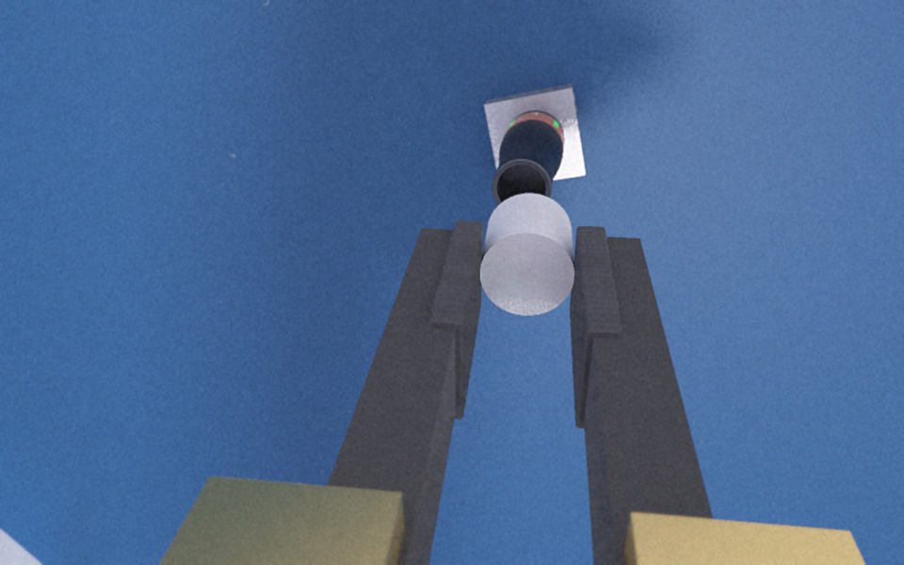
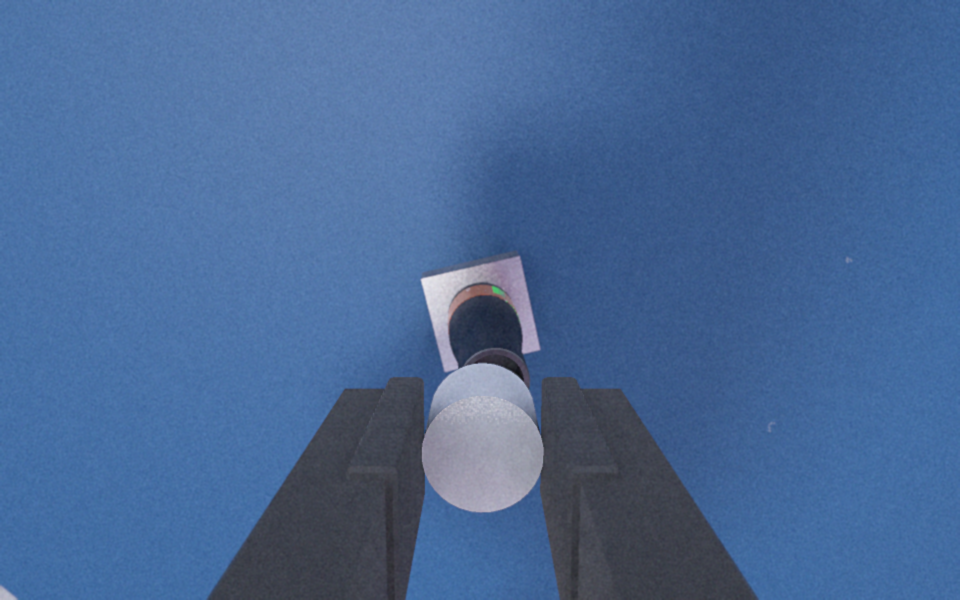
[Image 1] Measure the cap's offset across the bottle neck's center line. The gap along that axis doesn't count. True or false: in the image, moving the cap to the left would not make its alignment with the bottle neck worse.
True

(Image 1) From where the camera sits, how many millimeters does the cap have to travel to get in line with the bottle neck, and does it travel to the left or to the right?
4.3 mm, to the left

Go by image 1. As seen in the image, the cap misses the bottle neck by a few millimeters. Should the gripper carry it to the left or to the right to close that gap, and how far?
To the left, 4.3 mm

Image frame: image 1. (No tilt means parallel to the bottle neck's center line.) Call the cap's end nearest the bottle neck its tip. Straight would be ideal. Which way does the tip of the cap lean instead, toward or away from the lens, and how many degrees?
Toward the lens, 4°

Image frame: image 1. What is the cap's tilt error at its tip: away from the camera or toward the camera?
The tip is off by 4° toward the camera.

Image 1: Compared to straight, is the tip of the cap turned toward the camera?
Yes

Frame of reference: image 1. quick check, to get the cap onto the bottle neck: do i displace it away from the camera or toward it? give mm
toward the camera, 2.1 mm

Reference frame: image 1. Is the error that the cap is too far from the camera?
Yes

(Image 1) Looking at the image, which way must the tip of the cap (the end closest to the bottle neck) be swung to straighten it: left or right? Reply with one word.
right

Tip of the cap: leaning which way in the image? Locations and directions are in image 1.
Left
